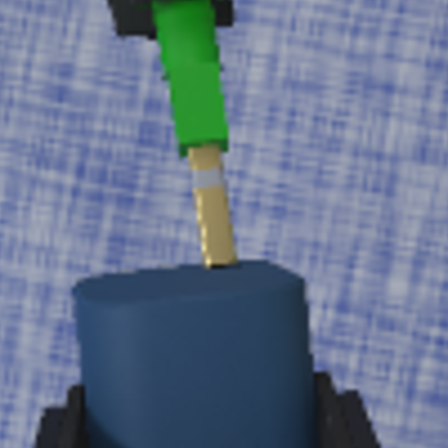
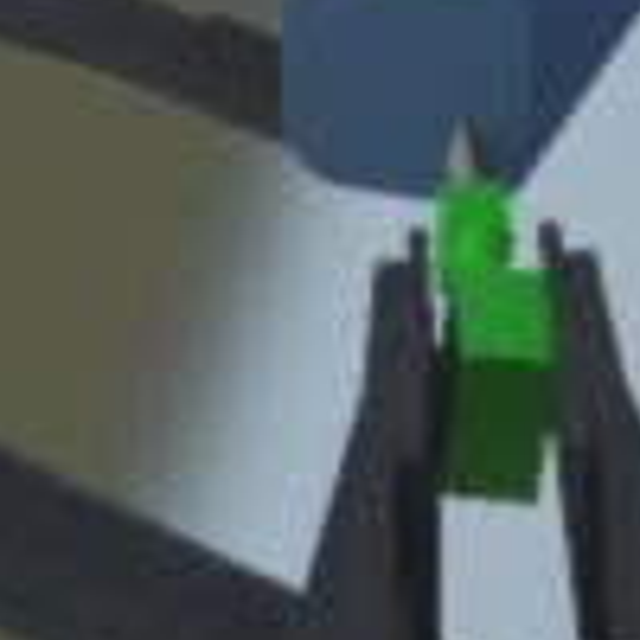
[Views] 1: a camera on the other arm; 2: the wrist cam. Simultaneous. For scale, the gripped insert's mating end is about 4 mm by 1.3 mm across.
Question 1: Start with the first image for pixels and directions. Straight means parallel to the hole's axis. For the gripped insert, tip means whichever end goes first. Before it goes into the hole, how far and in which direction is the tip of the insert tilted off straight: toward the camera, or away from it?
21° toward the camera
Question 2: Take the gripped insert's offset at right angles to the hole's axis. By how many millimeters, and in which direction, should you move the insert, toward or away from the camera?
1.0 mm away from the camera
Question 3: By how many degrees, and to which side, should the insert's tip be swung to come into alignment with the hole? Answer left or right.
3 degrees, left
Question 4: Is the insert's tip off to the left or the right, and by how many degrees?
The right, 3°
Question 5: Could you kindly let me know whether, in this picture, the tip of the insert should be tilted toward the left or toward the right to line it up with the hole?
The tip should be tilted toward the left.
